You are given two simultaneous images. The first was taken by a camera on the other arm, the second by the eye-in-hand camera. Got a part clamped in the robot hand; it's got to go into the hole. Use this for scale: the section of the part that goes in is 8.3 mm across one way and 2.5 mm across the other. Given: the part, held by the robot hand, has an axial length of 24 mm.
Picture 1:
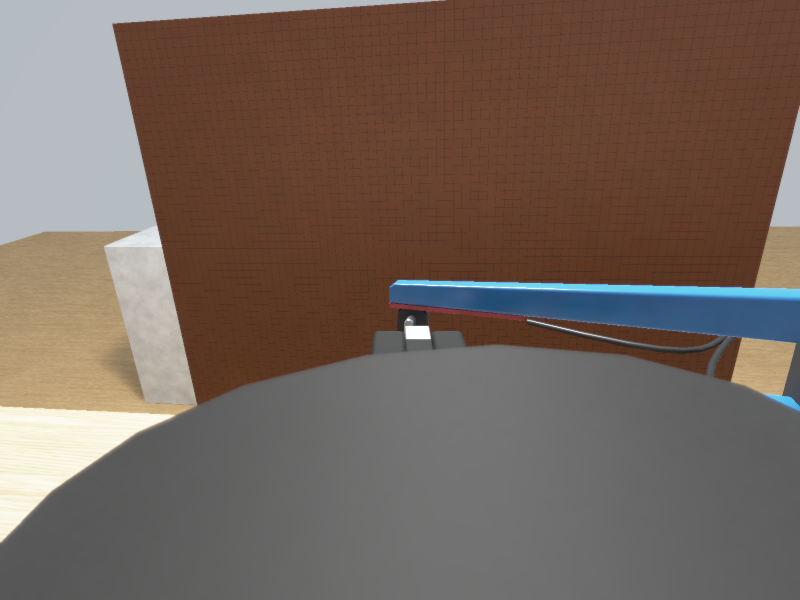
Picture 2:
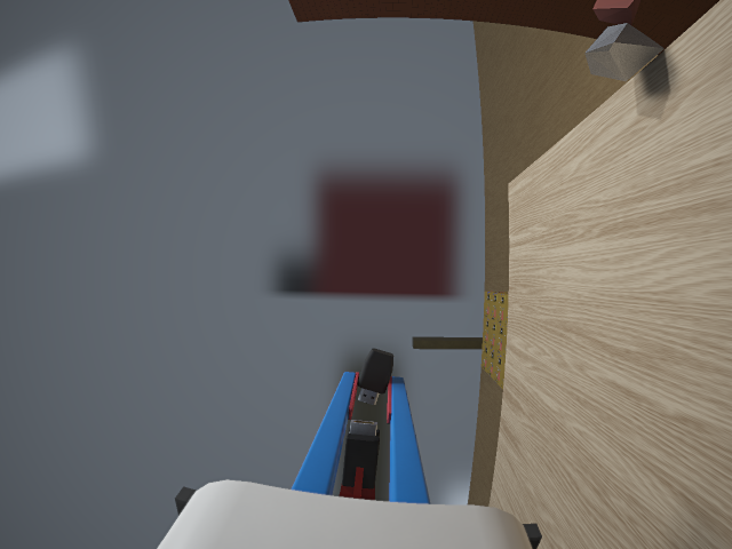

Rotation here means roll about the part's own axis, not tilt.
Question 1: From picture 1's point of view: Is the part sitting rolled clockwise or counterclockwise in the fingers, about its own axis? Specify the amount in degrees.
1 degree clockwise
